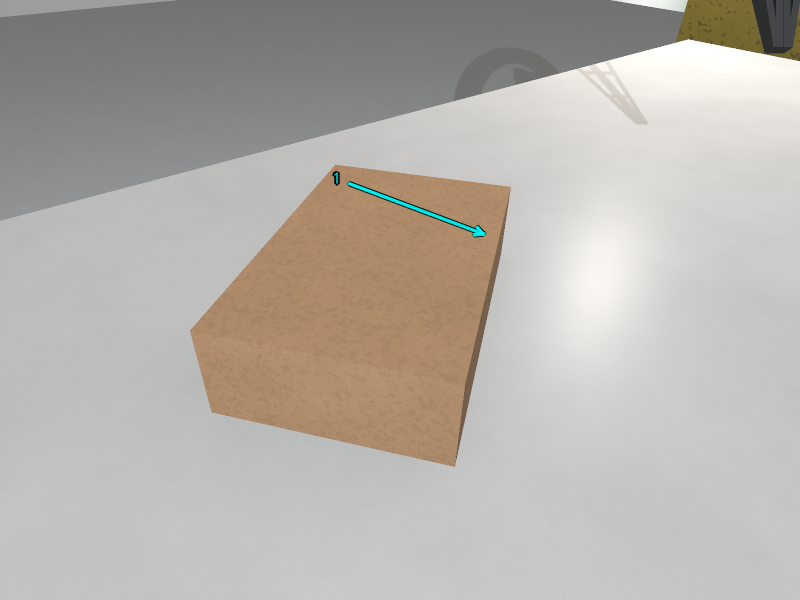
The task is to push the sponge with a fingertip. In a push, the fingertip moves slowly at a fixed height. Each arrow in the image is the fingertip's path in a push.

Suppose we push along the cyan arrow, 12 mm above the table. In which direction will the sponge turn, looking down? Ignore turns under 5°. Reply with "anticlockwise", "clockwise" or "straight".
clockwise

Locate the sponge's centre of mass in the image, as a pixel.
(382, 283)
